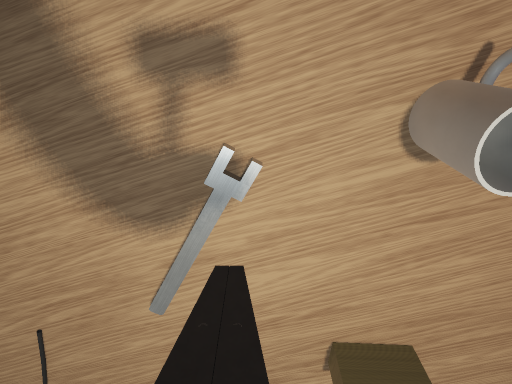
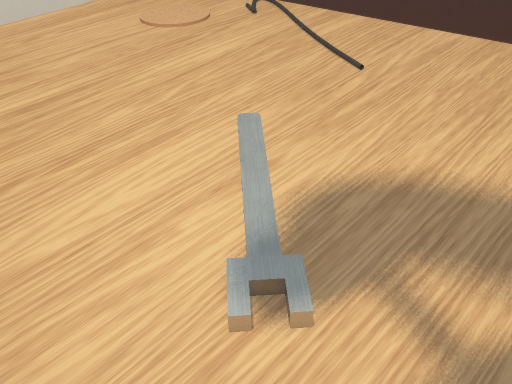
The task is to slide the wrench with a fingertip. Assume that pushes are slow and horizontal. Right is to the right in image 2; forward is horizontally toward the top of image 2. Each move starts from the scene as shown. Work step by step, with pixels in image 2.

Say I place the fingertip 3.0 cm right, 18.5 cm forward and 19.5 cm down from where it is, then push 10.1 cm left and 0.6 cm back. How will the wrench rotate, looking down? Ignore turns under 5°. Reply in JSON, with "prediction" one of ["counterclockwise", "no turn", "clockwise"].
Center of mass: [257, 203]
Path: [313, 149] to [177, 156]
Looking along the push, its line passes 6.5 cm right of the center of mass.
Pushing on the right turns it counterclockwise.
Answer: {"prediction": "counterclockwise"}

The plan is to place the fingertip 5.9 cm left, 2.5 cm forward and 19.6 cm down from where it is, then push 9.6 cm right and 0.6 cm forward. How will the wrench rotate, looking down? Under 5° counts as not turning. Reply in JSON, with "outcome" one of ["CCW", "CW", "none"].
Center of mass: [257, 203]
Path: [166, 306] to [353, 294]
Looking along the push, its line passes 8.9 cm right of the center of mass.
Pushing on the right turns it counterclockwise.
Answer: {"outcome": "CCW"}

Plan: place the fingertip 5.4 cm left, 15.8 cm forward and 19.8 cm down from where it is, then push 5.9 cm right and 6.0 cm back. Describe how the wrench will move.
Center of mass: [257, 203]
Path: [197, 173] to [284, 221]
Looking along the push, its line passes 0.1 cm right of the center of mass.
That leaves almost no lever to turn it.
Answer: It slides along with almost no turn.

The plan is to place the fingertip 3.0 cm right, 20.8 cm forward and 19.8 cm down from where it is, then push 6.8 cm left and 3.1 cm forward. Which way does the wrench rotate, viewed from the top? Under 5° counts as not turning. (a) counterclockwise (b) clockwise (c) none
Center of mass: [257, 203]
Path: [311, 138] to [226, 122]
Looking along the push, its line passes 10.0 cm right of the center of mass.
Pushing on the right turns it counterclockwise.
Answer: a

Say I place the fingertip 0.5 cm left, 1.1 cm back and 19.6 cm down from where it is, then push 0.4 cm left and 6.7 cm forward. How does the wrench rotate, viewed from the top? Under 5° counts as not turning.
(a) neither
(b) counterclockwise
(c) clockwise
Center of mass: [257, 203]
Path: [273, 360] to [263, 264]
Looking along the push, its line passes 0.1 cm left of the center of mass.
That leaves almost no lever to turn it.
Answer: a

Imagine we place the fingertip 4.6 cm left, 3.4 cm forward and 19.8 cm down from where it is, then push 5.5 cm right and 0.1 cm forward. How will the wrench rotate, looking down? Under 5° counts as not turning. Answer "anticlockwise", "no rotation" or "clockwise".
Center of mass: [257, 203]
Path: [192, 296] to [296, 293]
Looking along the push, its line passes 8.2 cm right of the center of mass.
Pushing on the right turns it counterclockwise.
Answer: anticlockwise
